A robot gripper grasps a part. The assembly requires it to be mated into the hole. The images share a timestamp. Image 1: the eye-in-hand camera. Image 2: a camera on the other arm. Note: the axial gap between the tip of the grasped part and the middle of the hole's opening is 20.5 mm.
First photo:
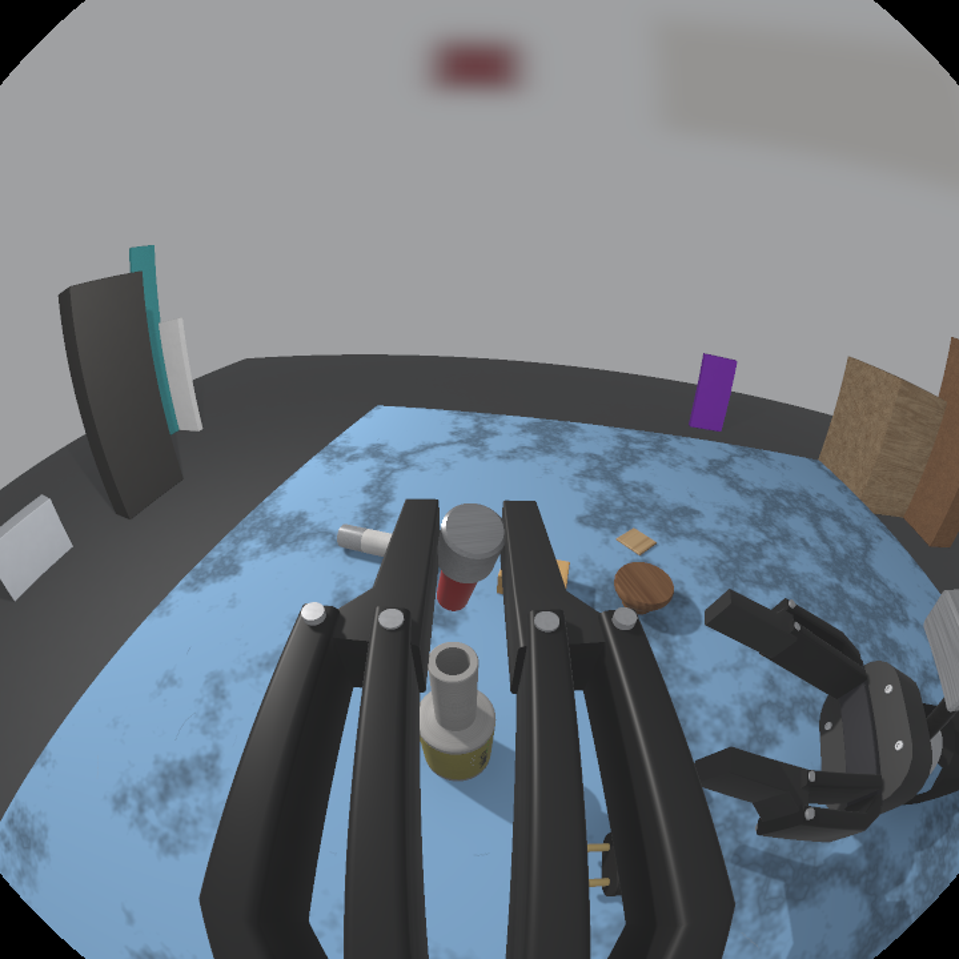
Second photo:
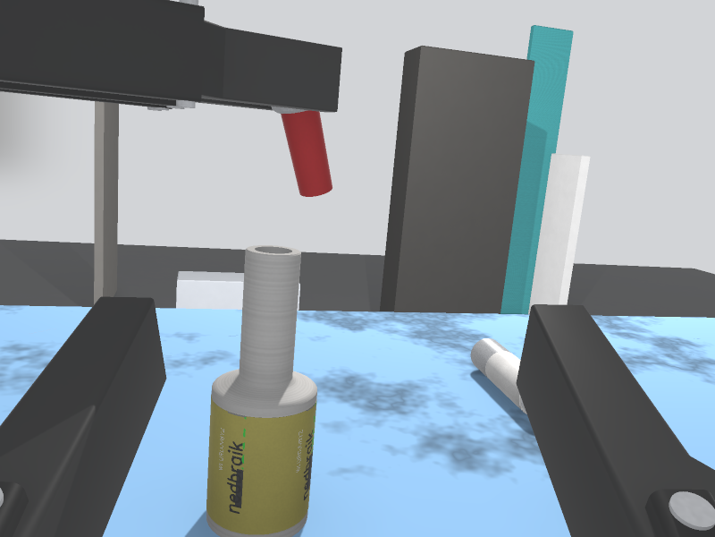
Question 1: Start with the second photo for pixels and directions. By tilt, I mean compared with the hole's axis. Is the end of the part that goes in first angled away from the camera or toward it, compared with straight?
away
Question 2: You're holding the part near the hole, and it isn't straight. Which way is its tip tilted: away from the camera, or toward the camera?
away
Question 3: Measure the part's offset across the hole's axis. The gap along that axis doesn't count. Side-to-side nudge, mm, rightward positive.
-12.8 mm
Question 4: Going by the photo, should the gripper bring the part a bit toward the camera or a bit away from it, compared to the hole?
A bit toward the camera, 4.9 mm.
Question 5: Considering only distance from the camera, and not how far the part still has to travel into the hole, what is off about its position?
It is too far from the camera
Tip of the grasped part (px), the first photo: (452, 596)
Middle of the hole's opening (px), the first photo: (453, 660)
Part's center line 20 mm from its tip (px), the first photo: (461, 570)
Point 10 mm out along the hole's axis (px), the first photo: (452, 645)
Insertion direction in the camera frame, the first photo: [-0.03, 0.87, 0.49]
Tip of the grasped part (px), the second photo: (316, 190)
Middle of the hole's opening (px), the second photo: (273, 250)
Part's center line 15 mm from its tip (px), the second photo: (307, 147)
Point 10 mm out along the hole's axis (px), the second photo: (275, 220)
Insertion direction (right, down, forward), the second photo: [-0.09, 0.98, 0.20]
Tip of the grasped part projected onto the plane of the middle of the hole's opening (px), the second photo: (311, 250)
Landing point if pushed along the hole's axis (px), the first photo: (453, 631)
